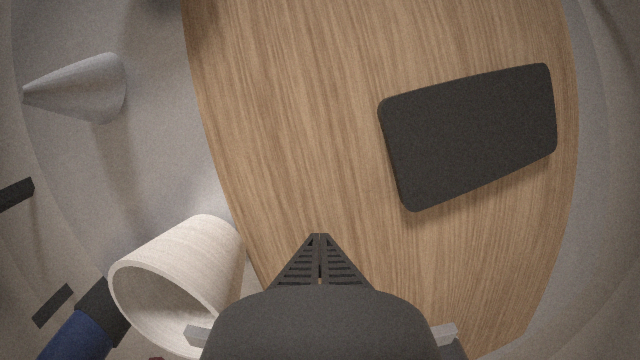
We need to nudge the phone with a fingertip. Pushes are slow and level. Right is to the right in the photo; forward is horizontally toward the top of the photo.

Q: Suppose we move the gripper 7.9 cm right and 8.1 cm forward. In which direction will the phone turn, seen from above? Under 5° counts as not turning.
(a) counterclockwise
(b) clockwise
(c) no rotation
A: b

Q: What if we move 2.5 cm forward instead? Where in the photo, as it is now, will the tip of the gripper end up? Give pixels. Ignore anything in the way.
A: (319, 204)
